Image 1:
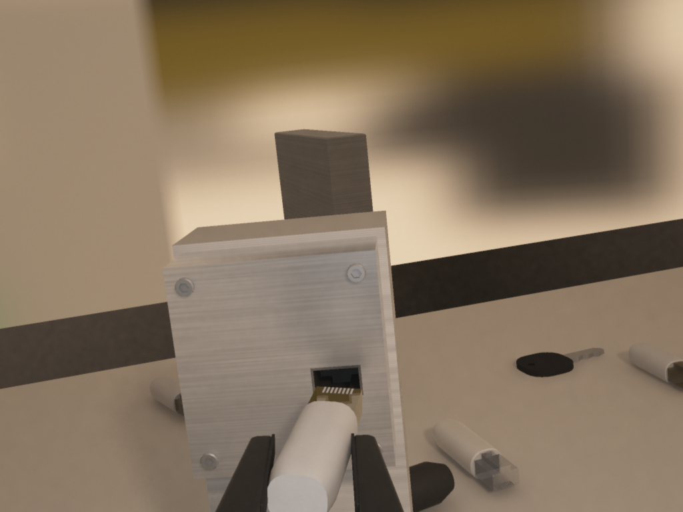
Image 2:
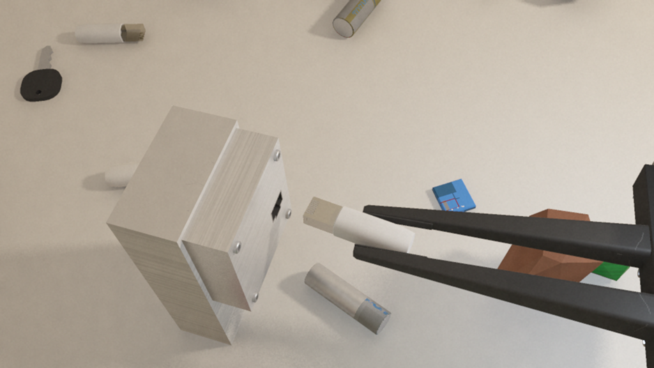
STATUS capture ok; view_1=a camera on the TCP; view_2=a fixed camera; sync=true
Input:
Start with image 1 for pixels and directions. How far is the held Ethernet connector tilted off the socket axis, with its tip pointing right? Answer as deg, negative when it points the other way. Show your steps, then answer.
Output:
Tip at [339, 399]
30 mm back along its center line: [316, 454]
If it were straight, that would be at [330, 452]
The difference has a component of 13.2 px left
At about 4.61 px/mm, that's 13.2 / 4.61 = 2.9 mm
Its rear end leans asin(2.9 / 30) = 6° that way, so its tip points right
So: 6
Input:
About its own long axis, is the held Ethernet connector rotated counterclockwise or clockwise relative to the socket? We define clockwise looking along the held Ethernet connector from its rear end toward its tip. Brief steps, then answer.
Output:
Across its tip, its midline runs from [317, 398] to [362, 400]
Matched to the socket, that would run from [317, 400] to [362, 398]
So it's rolled about 5° clockwise
So: Clockwise
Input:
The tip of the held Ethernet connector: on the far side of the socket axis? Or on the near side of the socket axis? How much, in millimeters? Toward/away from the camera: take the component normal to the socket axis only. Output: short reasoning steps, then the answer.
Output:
Image 1: tip at [339, 399], socket at [336, 381]
Image 2: tip at [308, 209], socket at [276, 206]
Let g be the gap along the axis, d the offset away from image 1's camera, and s the offset to the right in image 1
s ≈ 1.5 mm
In image 1 it looks 4.2 mm out along the axis: 0.36 g + 0.93 d - 0.01 s = 4.2
In image 2 it looks 14.4 mm out along the axis: 0.96 g + 0.19 d + 0.18 s = 14.4
Solving: g = 15.0 mm, d = -1.3 mm
So: 1.3 mm to the near side
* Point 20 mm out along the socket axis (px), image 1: [331, 410]
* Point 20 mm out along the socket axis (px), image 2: [317, 216]
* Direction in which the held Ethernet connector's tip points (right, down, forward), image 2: [-0.92, -0.32, 0.24]
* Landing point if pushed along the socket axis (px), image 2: [278, 202]
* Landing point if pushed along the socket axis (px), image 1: [343, 378]
